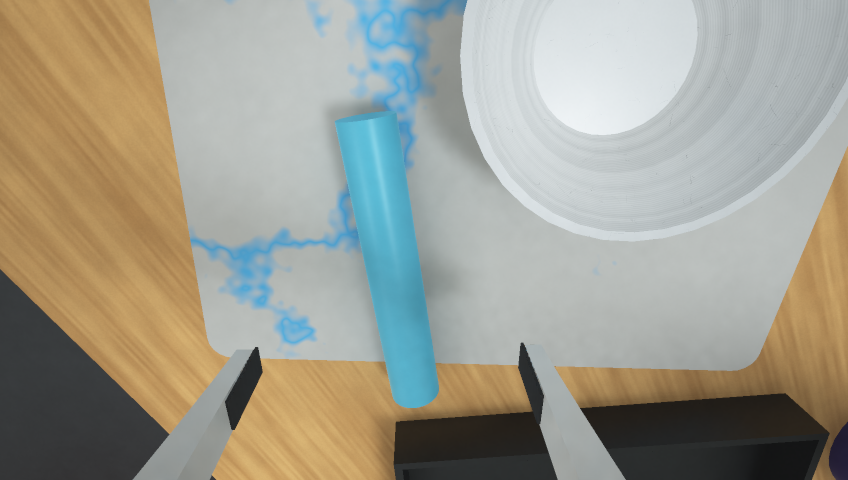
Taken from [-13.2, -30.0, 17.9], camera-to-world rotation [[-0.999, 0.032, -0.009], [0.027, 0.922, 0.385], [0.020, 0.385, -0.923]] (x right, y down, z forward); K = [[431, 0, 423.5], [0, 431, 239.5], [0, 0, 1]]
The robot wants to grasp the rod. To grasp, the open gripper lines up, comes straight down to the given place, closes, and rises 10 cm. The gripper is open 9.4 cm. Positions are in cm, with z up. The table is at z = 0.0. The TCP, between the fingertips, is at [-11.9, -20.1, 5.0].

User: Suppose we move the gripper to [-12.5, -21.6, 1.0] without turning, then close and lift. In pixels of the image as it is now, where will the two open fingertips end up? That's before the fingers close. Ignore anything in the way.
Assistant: [297, 271] and [512, 268]

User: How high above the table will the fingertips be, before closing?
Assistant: 1.0 cm

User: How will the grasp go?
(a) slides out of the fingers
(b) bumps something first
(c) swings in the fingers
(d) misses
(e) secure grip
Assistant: e
